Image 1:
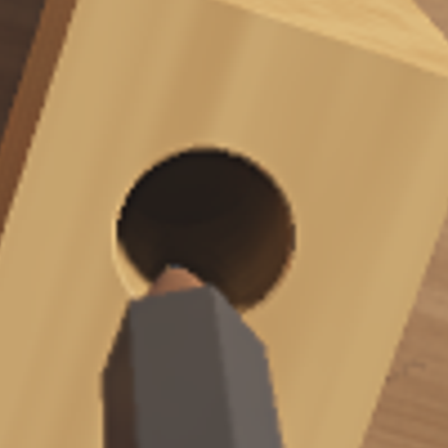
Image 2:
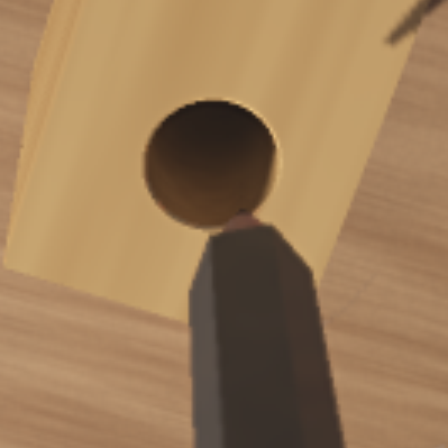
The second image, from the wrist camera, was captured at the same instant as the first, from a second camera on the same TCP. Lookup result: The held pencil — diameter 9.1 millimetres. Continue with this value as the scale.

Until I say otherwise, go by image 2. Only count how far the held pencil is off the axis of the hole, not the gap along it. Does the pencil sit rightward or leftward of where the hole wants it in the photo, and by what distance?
Rightward, 2 mm
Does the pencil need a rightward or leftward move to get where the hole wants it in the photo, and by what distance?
Leftward, 2 mm
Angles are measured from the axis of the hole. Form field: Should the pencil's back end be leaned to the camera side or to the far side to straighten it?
The back end should be leaned 5° to the far side.
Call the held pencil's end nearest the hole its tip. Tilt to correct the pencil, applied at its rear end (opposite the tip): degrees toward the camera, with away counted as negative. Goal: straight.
-5°
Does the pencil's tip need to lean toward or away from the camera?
It needs to lean toward the camera.
